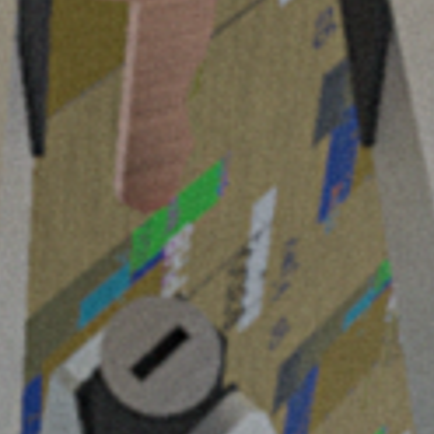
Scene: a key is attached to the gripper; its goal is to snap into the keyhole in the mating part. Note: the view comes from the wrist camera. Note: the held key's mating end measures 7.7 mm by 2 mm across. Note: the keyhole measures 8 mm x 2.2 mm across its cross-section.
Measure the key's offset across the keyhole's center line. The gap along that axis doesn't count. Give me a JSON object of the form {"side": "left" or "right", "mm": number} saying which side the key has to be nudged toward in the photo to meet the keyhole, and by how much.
{"side": "right", "mm": 1.3}
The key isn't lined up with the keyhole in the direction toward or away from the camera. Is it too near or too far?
Too far
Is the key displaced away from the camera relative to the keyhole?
Yes
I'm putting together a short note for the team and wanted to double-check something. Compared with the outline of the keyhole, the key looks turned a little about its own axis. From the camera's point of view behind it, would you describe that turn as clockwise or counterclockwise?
Clockwise
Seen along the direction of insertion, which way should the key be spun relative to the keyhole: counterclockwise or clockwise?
It should be spun counterclockwise.
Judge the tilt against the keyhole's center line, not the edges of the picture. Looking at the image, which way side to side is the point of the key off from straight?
Left
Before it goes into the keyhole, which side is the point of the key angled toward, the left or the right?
It's angled toward the left.
